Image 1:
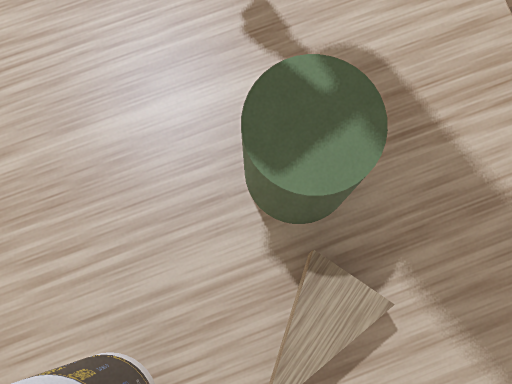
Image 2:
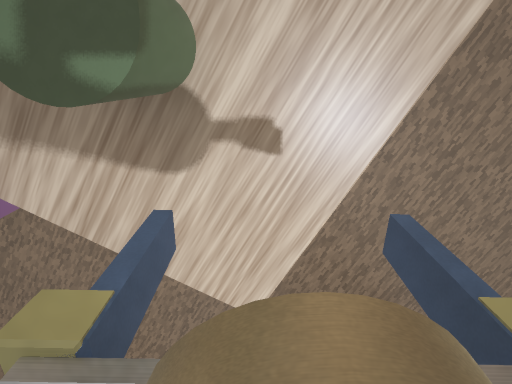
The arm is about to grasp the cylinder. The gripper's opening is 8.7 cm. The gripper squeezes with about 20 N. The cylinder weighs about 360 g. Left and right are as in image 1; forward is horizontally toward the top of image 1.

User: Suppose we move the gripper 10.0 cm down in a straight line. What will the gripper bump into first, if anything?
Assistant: Nothing
